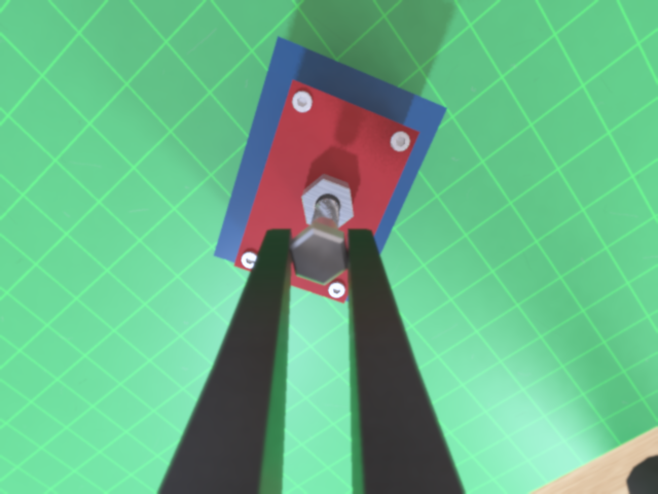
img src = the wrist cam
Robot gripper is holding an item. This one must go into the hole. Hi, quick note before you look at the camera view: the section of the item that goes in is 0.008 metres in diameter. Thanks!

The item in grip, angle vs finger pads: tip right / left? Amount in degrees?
3 degrees right
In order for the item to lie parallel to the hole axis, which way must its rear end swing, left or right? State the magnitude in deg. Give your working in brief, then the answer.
Tip at (327, 210)
30 mm back along its center line: (320, 249)
If it were straight, that would be at (326, 240)
The difference has a component of 6.3 px left
At about 4.21 px/mm, that's 6.3 / 4.21 = 1.5 mm
Its rear end leans asin(1.5 / 30) = 3° that way, so its tip points right
So: 3 degrees right
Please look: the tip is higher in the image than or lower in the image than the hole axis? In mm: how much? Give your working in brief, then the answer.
Tip at (327, 210), hole at (327, 206)
Gap along the axis ≈ 12.2 mm
Pushed straight in, it lands at (327, 201)
Its miss has a component of 5.1 px toward the top of the picture
Scale that way ≈ 2.84 px/mm
Offset = 5.1 / 2.84 = 1.8 mm
So: 1.8 mm higher
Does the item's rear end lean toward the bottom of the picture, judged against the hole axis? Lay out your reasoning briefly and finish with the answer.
Tip at (327, 210)
30 mm back along its center line: (320, 249)
If it were straight, that would be at (326, 240)
The difference has a component of 8.4 px toward the bottom of the picture
At about 3.98 px/mm, that's 8.4 / 3.98 = 2.1 mm
Its rear end leans asin(2.1 / 30) = 4° that way, so its tip points toward the top of the picture
So: Yes
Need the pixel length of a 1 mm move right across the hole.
2.9
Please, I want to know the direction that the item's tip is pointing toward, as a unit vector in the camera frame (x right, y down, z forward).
[0.05, -0.40, 0.92]
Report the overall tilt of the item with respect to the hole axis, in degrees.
5
